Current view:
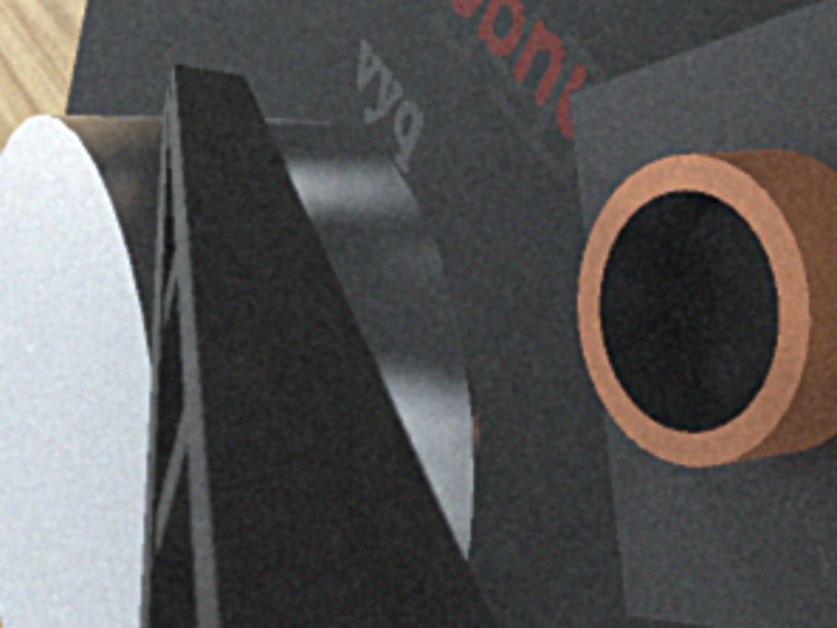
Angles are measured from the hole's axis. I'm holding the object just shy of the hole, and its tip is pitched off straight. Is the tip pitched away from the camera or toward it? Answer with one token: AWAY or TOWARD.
AWAY
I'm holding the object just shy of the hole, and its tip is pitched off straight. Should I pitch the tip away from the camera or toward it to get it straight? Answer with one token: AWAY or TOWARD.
TOWARD
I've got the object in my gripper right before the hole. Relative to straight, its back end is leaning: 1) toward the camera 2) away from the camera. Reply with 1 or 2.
1
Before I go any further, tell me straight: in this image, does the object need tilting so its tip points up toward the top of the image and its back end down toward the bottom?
Yes
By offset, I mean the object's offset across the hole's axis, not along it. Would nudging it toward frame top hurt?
No
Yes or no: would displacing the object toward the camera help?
Yes
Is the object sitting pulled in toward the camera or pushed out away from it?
Pushed out away from the camera, 4 mm.
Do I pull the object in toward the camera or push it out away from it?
Pull it in toward the camera, 4 mm.
